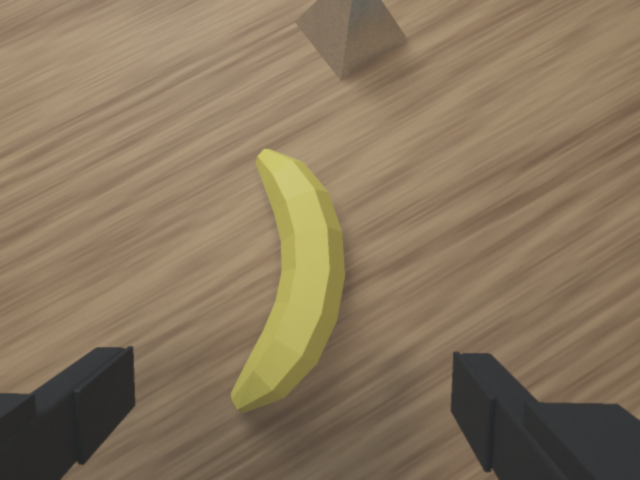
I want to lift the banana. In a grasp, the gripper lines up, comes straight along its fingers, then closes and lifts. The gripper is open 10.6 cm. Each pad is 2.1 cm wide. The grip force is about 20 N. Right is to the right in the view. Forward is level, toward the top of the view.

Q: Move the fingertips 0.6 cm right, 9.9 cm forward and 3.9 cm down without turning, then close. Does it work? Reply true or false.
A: false

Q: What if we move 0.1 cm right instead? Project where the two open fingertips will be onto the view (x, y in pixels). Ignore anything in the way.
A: [139, 375] and [455, 381]

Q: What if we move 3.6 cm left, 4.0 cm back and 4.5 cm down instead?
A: [80, 471] and [339, 475]

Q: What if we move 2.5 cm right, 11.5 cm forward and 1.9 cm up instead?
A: [214, 39] and [516, 41]

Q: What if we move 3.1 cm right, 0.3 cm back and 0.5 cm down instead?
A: [228, 383] and [537, 388]

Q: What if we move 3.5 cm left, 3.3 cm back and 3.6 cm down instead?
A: [74, 457] and [341, 462]

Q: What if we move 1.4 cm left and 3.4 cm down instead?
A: [133, 371] and [394, 375]

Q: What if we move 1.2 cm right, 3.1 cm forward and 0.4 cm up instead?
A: [173, 282] and [483, 287]
